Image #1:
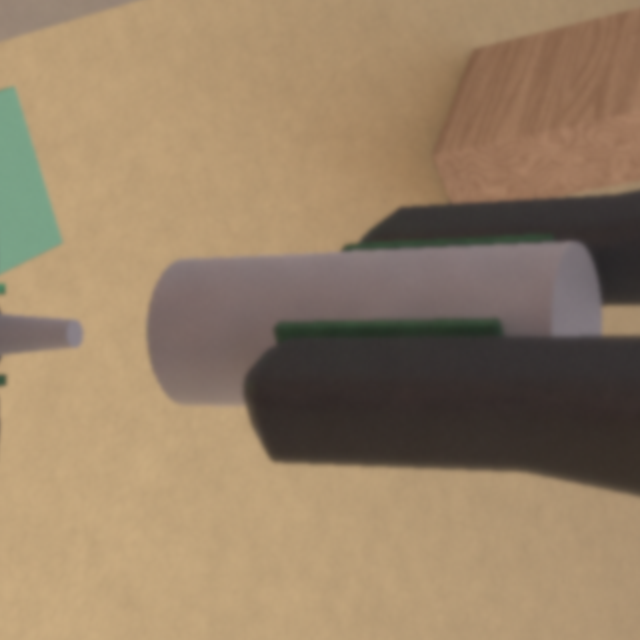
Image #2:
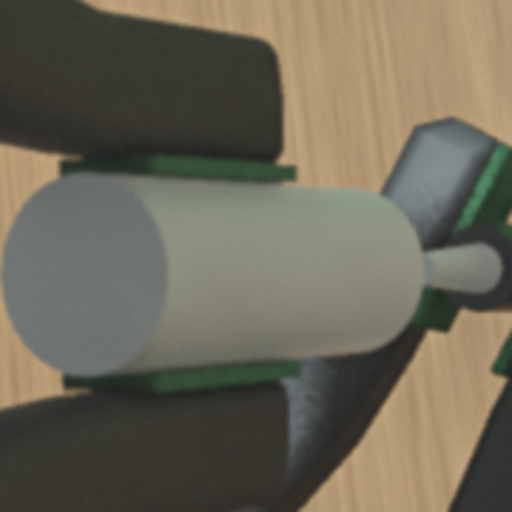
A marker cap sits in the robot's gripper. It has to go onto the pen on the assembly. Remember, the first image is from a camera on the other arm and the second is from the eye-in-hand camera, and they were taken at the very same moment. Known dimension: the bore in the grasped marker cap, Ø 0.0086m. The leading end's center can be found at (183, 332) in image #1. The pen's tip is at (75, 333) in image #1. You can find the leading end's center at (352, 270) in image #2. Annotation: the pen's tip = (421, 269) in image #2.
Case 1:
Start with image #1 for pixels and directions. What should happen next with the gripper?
It's lined up and straight, so push it straight on.
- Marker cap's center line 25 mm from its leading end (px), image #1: (514, 328)
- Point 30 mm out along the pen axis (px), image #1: (445, 328)
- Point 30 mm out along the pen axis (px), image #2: (177, 273)
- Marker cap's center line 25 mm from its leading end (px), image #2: (128, 274)
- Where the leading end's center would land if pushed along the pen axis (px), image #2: (421, 269)
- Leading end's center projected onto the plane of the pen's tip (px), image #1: (75, 333)
